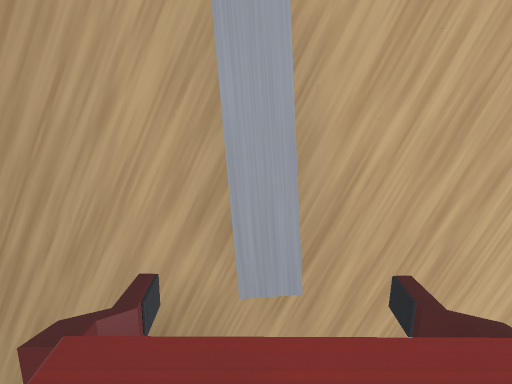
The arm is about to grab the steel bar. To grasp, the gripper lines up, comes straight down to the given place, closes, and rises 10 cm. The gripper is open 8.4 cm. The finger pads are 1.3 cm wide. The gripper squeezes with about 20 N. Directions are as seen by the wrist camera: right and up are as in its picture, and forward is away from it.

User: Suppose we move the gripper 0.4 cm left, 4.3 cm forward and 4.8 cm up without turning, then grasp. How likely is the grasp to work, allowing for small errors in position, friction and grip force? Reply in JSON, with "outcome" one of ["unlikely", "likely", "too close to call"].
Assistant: {"outcome": "likely"}

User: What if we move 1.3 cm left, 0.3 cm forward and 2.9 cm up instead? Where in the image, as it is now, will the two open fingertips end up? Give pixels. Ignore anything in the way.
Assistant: [127, 208] and [352, 210]

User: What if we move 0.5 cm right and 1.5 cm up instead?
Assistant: [172, 247] and [402, 249]

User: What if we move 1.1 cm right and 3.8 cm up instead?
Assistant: [188, 184] and [418, 187]

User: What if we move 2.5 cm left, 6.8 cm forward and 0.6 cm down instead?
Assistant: [146, 268] and [300, 269]

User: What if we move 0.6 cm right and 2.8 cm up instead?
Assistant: [176, 211] and [407, 213]

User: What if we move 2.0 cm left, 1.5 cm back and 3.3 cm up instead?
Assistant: [83, 197] and [344, 200]

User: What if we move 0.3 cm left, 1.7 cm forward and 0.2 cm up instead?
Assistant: [163, 274] and [367, 276]

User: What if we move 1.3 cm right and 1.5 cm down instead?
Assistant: [194, 332] and [424, 333]
